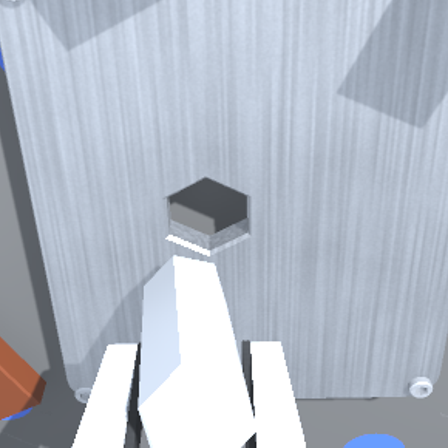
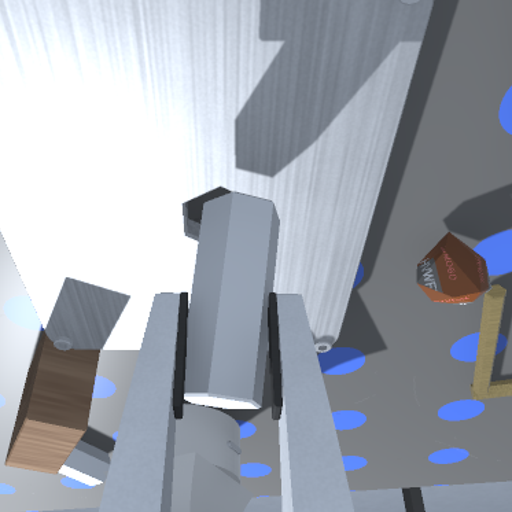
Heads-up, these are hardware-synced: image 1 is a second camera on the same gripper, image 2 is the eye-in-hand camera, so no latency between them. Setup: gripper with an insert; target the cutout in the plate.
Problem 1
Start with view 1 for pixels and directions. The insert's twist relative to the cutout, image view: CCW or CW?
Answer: CCW

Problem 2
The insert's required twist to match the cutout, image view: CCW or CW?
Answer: CW

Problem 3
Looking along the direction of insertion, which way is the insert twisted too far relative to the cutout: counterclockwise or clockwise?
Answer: counterclockwise

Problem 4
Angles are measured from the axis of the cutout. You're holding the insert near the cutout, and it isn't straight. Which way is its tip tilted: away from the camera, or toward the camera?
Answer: away

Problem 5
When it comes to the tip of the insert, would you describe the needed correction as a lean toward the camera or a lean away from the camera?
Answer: Toward

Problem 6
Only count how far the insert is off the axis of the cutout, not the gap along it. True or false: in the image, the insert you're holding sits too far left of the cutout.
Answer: True

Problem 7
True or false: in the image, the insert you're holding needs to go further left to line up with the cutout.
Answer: False

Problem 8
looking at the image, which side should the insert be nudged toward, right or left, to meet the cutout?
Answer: right

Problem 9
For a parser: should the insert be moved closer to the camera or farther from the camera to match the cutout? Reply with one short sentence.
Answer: It should be moved closer to the camera.

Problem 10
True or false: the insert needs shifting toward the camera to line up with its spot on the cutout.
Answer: True

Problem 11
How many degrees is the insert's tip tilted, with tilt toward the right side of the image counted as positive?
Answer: -5°
